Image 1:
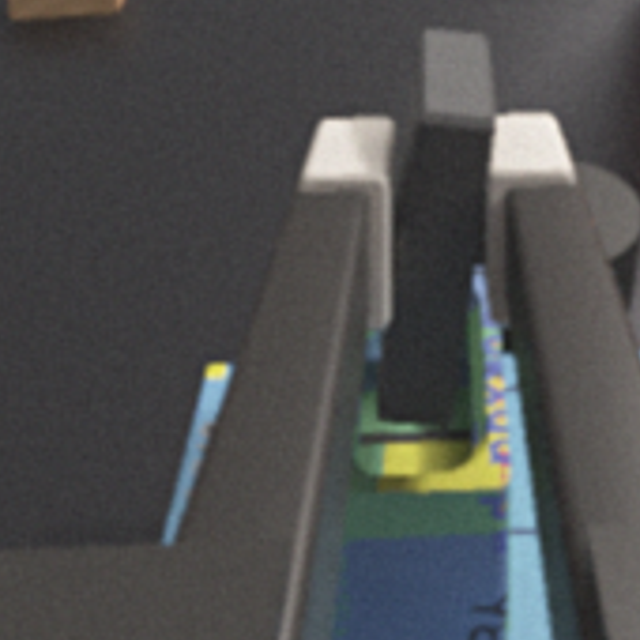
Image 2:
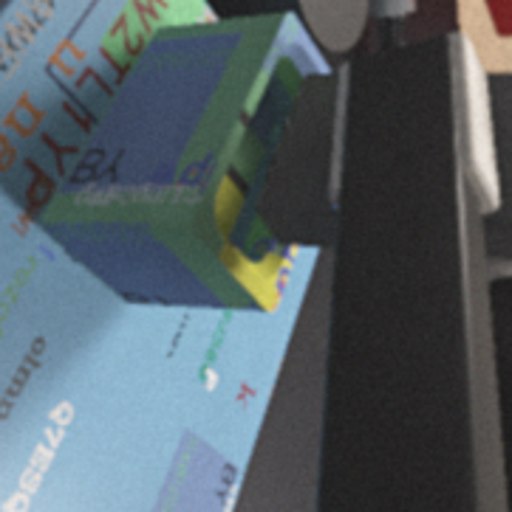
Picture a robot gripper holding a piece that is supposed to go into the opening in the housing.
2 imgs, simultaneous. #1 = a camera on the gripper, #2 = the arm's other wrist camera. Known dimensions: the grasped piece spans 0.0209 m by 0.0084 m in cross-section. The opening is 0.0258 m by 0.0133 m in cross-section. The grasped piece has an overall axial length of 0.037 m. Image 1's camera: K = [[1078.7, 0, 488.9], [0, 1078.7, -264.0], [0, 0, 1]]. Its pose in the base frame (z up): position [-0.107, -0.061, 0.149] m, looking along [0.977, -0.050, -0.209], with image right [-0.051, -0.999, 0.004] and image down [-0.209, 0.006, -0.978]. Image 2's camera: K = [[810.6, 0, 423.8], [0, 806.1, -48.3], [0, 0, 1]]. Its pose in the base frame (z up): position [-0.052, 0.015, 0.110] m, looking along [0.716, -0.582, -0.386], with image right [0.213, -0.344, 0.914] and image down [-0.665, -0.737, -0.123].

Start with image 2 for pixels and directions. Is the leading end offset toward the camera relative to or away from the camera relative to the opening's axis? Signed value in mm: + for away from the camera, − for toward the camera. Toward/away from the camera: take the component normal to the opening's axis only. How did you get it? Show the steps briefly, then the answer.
Image 2: leading end at (288, 155), opening at (282, 153)
Image 1: leading end at (415, 360), opening at (415, 366)
Let g be the gap along the axis, d the offset away from image 2's camera, and s the offset downward in image 2
s ≈ 0.2 mm
In image 2 it looks 0.7 mm out along the axis: 0.83 g + 0.55 d = 0.7
In image 1 it looks 0.0 mm across the axis (right is positive): 0.82 d + 0.57 s = 0.0
Solving: g = 0.9 mm, d = -0.1 mm
Answer: -0.1
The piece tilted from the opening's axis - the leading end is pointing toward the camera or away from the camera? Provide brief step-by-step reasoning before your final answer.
Leading end at (288, 155)
20 mm back along its center line: (439, 158)
If it were straight, that would be at (432, 150)
The difference has a component of 8.6 px away from the camera
At about 3.28 px/mm, that's 8.6 / 3.28 = 2.6 mm
Its rear end leans asin(2.6 / 20) = 7° that way, so its leading end points toward the camera
Answer: Toward
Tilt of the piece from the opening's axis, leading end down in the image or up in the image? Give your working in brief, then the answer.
Leading end at (288, 155)
20 mm back along its center line: (439, 158)
If it were straight, that would be at (432, 150)
The difference has a component of 7.9 px down in the image
At about 8.6 px/mm, that's 7.9 / 8.6 = 0.9 mm
Its rear end leans asin(0.9 / 20) = 3° that way, so its leading end points up in the image
Answer: Up
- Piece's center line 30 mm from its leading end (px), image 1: (448, 124)
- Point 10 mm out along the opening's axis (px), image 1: (414, 291)
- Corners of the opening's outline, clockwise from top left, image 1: (365, 289), (468, 286), (476, 458), (350, 463)
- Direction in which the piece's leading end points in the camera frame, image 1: [-0.14, 0.98, 0.16]
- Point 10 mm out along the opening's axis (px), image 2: (351, 151)
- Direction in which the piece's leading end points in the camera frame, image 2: [-0.96, 0.05, 0.28]
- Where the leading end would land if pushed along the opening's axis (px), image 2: (281, 155)
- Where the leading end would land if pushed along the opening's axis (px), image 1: (415, 367)
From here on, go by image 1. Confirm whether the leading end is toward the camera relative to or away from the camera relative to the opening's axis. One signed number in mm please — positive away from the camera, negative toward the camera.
-0.3
